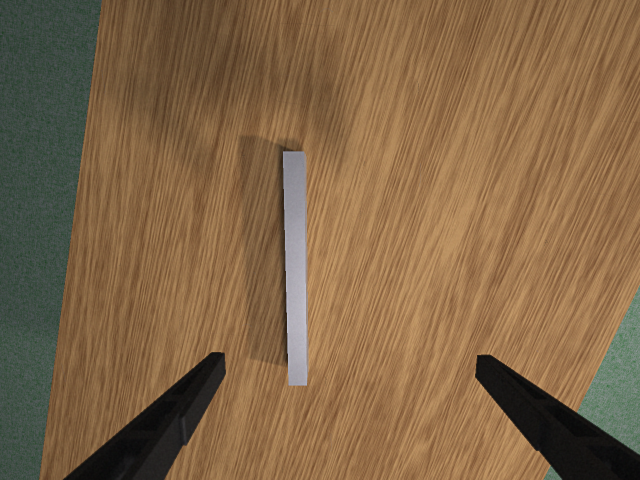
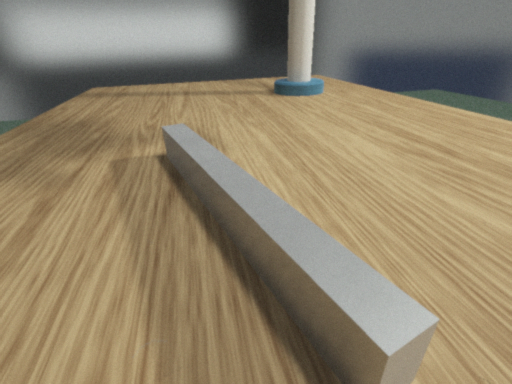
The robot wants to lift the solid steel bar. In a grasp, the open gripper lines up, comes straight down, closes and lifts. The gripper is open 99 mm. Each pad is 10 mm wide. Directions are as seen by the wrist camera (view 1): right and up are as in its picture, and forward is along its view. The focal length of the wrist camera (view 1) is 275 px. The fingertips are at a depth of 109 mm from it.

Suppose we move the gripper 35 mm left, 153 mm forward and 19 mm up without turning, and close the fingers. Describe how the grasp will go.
It's held firmly, and lifts cleanly.

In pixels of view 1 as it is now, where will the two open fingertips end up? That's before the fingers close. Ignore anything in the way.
[243, 271] and [347, 271]

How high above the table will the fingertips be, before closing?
11 mm
